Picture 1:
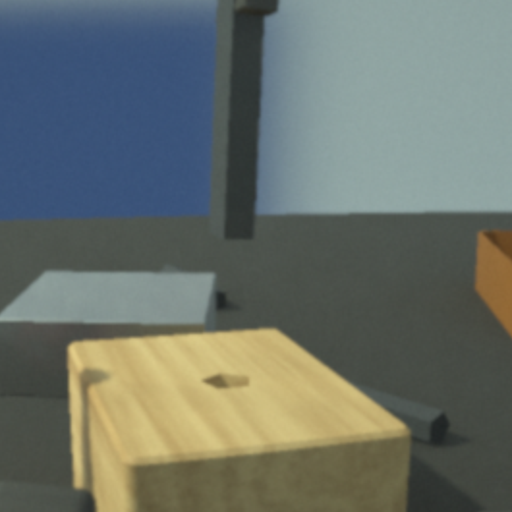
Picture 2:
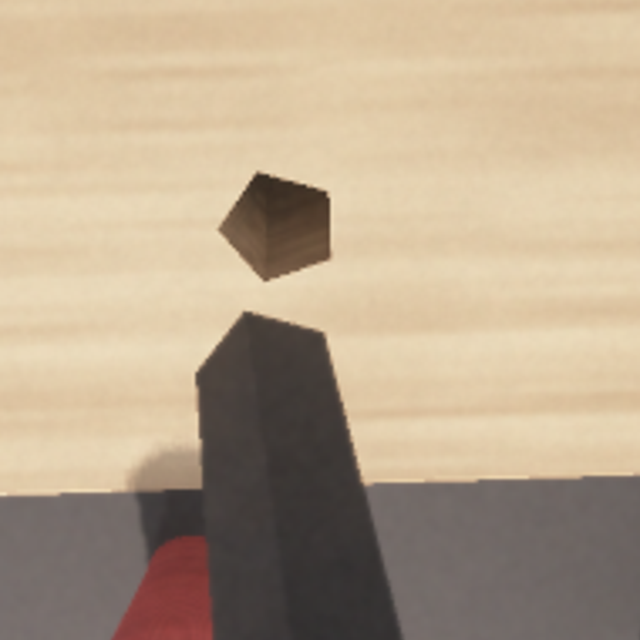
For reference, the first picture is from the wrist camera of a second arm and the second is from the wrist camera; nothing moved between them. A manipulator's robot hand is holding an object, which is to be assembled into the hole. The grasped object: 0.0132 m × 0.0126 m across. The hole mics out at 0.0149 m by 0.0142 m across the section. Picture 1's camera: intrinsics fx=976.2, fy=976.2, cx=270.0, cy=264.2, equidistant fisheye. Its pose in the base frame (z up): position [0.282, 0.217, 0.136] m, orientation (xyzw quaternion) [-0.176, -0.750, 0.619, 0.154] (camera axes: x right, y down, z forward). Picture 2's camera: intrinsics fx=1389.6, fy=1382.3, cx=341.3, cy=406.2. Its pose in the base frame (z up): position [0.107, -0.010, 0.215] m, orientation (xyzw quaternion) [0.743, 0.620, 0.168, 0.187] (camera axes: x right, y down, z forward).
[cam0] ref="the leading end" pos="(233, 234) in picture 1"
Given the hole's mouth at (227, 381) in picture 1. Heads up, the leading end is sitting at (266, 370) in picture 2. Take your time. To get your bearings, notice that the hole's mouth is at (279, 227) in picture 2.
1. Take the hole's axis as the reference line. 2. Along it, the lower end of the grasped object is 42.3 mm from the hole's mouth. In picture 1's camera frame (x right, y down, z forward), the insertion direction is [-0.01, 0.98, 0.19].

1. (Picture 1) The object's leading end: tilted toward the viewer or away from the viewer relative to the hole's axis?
Away
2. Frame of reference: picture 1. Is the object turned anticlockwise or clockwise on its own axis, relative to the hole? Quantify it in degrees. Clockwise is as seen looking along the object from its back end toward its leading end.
3° clockwise
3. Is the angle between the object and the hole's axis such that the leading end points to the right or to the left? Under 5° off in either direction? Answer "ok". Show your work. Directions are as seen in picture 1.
Leading end at (233, 234)
50 mm back along its center line: (241, 54)
If it were straight, that would be at (235, 53)
The difference has a component of 5.7 px to the right
At about 3.7 px/mm, that's 5.7 / 3.7 = 1.5 mm
Its back end leans asin(1.5 / 50) = 2° that way, so its leading end points to the left
Answer: ok
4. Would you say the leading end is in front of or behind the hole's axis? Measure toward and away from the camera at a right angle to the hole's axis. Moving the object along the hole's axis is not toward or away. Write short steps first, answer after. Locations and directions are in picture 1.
Picture 1: leading end at (233, 234), hole at (227, 381)
Picture 2: leading end at (266, 370), hole at (279, 227)
Let g be the gap along the axis, d the offset away from picture 1's camera, and s the offset to the right in picture 1
s ≈ 1.6 mm
In picture 1 it looks 40.6 mm out along the axis: 0.95 g + 0.3 d = 40.6
In picture 2 it looks -0.5 mm across the axis (right is positive): -0.98 d + 0.18 s = -0.5
Solving: g = 42.5 mm, d = 0.8 mm
Answer: Behind
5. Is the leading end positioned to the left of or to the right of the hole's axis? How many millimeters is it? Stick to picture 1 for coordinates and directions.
1.6 mm right
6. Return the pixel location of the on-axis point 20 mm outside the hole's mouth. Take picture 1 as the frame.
(227, 313)
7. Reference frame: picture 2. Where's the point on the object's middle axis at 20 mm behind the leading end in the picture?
(283, 476)
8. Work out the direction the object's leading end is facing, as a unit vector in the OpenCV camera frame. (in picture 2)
[-0.12, -0.48, 0.87]
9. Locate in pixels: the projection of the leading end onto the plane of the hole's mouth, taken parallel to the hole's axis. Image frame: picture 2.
(276, 214)
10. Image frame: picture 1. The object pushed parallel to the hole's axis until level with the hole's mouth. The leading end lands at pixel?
(233, 380)
